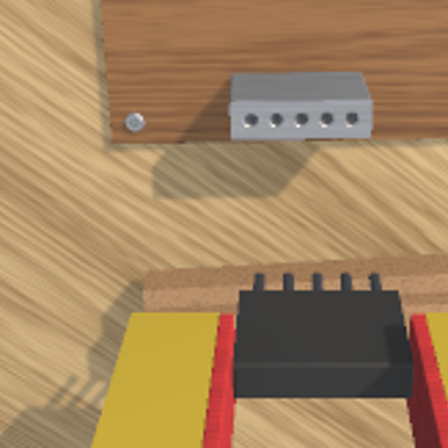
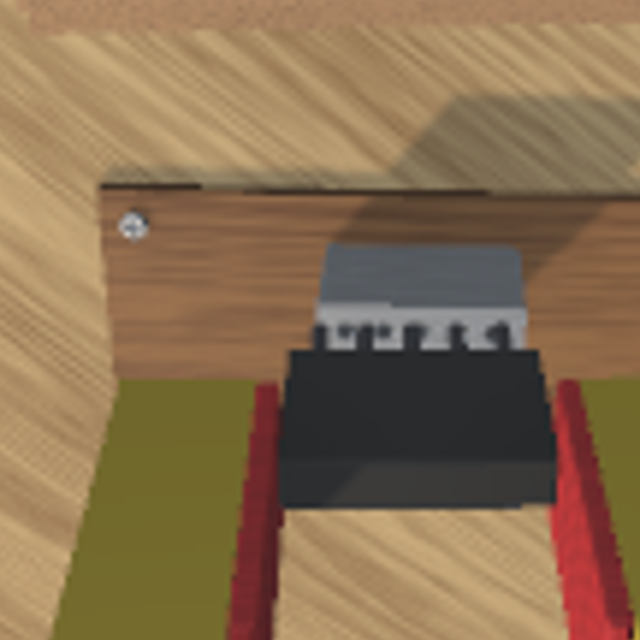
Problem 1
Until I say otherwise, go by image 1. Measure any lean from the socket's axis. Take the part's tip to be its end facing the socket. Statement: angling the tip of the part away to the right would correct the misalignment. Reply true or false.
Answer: false
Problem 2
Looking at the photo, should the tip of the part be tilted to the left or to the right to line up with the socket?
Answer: To the left.
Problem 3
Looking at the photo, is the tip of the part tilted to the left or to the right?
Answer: To the right.
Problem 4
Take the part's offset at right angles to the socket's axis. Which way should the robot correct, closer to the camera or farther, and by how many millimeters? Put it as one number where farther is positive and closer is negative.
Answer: -18 mm
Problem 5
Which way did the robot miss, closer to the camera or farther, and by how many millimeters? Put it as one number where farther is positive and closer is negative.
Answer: +18 mm
